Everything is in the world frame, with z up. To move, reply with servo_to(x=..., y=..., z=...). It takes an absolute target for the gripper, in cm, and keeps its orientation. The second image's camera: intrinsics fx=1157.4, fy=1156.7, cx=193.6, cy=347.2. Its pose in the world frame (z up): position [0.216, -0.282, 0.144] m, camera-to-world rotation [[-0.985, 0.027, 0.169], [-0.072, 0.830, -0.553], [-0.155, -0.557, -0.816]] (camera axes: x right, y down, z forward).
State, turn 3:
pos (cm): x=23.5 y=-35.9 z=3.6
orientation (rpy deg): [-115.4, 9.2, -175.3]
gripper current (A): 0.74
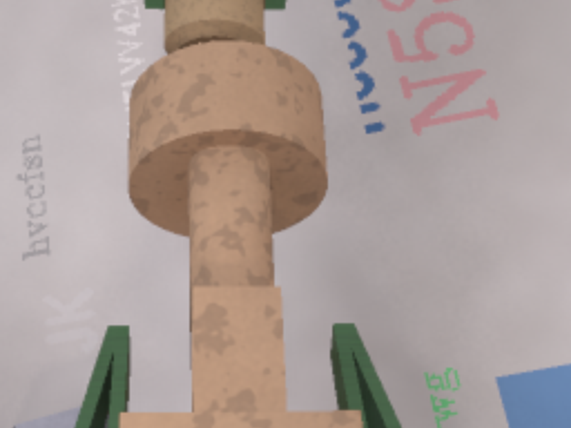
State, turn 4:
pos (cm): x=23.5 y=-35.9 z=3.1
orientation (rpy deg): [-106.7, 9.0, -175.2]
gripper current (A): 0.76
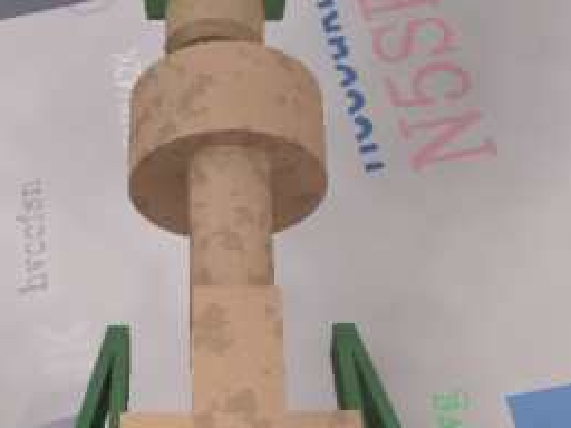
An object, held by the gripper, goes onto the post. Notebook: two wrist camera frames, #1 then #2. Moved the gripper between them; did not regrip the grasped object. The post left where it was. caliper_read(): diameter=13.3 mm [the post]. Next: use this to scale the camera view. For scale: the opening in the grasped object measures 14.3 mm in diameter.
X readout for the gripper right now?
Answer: 23.5
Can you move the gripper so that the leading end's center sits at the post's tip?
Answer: servo_to(x=23.7, y=-36.5, z=3.3)
